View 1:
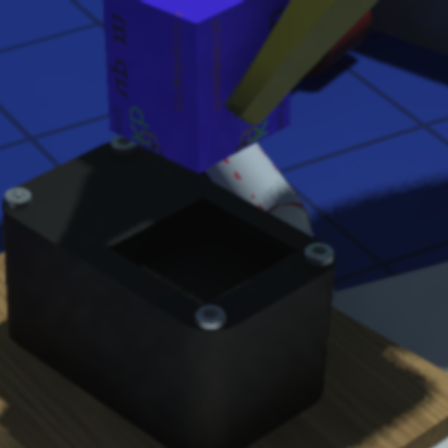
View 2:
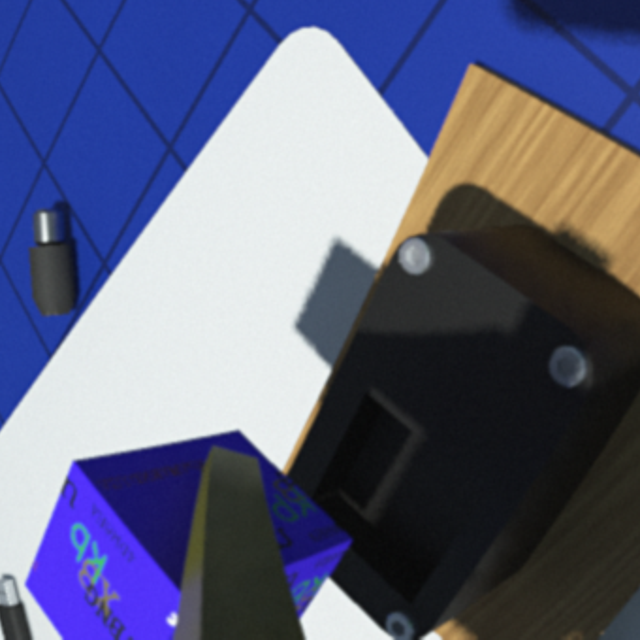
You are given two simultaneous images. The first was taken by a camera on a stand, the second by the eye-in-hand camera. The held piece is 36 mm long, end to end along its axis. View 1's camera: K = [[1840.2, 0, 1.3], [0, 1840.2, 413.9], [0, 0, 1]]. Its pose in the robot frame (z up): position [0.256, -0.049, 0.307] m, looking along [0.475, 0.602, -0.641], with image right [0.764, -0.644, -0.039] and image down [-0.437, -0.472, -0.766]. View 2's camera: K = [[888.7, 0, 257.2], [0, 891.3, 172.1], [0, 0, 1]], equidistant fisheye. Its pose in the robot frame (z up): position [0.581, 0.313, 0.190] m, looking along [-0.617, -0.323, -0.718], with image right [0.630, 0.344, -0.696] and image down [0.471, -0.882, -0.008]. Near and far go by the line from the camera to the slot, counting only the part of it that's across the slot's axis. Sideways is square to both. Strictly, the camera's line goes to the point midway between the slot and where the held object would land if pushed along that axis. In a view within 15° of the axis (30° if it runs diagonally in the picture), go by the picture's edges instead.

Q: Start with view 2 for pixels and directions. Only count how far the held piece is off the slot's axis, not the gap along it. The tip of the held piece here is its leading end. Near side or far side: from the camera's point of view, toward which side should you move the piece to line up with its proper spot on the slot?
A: Near side

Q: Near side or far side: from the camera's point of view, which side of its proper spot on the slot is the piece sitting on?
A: Far side

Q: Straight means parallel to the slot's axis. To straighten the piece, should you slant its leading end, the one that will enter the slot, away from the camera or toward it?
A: toward

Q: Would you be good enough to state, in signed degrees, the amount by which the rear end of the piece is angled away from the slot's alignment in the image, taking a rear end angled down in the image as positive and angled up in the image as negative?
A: -2°

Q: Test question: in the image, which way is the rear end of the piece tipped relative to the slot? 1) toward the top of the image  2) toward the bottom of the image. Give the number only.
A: 1
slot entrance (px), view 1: (203, 249)
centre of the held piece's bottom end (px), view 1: (199, 128)
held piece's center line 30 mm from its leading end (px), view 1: (197, 7)
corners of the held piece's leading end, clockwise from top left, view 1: (109, 130), (199, 86), (290, 125), (199, 173)
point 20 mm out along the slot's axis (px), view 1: (205, 179)
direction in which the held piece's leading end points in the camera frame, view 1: [0.08, 0.79, 0.60]
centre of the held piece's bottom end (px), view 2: (259, 542)
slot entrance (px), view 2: (389, 500)
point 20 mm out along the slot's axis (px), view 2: (325, 528)
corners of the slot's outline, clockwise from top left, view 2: (366, 391), (485, 492), (410, 605), (306, 505)
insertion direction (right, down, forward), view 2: [0.70, 0.01, 0.72]
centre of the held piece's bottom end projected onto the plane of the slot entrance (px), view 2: (379, 492)
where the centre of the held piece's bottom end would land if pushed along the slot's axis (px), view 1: (195, 253)

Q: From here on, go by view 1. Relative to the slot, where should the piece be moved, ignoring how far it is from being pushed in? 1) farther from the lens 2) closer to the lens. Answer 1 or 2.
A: 1

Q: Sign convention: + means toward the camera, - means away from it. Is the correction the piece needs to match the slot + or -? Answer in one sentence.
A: The correction is -.

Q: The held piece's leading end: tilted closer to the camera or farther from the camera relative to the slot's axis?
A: closer

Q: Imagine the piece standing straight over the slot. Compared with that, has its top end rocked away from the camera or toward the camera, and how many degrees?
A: Away from the camera, 2 degrees.

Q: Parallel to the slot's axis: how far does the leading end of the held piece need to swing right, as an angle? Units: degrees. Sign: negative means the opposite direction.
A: -3

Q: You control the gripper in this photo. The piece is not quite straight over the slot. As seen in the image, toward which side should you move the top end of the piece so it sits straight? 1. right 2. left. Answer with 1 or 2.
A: 1
